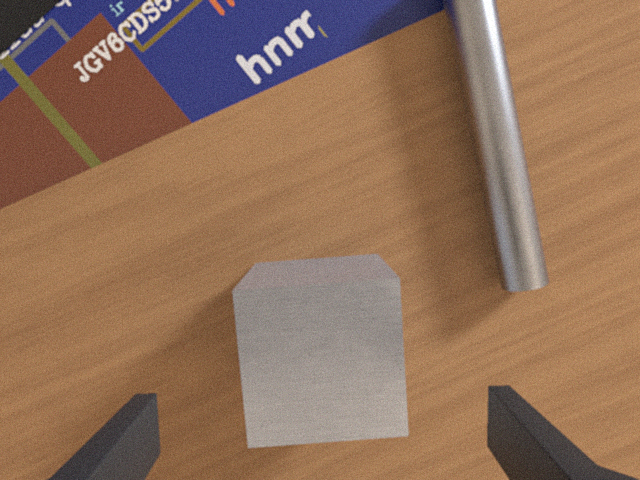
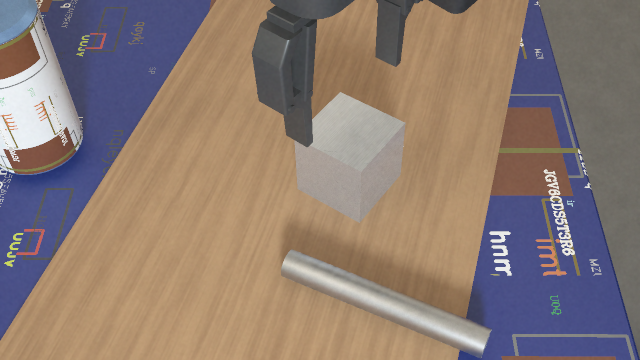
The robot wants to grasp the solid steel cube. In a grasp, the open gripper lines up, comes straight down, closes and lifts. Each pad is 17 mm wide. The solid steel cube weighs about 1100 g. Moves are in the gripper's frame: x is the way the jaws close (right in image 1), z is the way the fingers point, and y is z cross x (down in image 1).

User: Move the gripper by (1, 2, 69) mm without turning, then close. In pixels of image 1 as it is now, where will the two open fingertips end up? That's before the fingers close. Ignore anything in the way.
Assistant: (220, 340) and (425, 335)

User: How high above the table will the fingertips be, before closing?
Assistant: 10 mm

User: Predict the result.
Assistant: It's held firmly, and lifts cleanly.

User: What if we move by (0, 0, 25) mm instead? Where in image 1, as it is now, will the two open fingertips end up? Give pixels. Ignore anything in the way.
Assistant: (187, 382) and (457, 376)

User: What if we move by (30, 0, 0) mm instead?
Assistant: (276, 421) and (605, 413)

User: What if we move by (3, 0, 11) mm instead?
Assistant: (184, 402) and (483, 396)

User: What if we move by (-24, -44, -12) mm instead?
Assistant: (17, 267) and (404, 258)

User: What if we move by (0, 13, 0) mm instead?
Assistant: (162, 472) and (486, 464)

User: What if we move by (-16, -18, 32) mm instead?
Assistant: (140, 320) and (402, 314)
